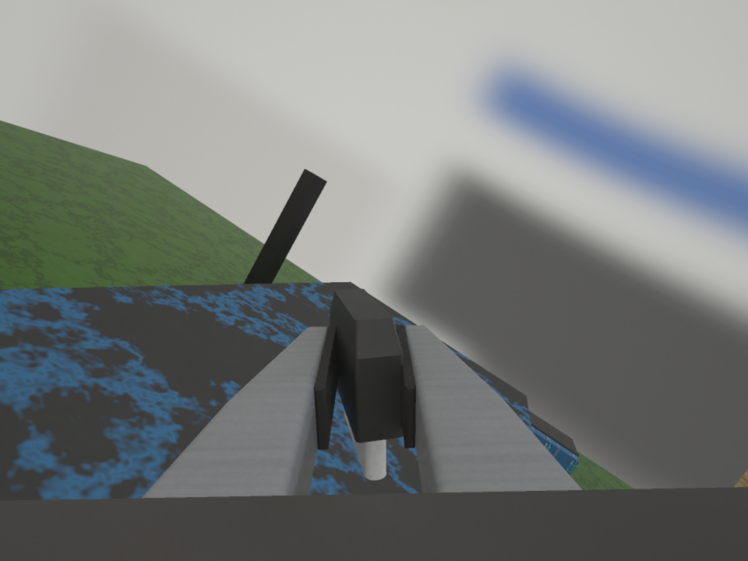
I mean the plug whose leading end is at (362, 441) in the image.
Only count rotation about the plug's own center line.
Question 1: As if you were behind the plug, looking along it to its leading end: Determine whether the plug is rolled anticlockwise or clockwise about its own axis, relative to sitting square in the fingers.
Anticlockwise
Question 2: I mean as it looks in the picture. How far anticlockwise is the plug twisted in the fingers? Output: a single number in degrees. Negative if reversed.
12.4
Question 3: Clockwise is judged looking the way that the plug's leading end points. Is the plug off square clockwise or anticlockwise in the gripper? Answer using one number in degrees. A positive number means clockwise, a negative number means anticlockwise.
-12.4
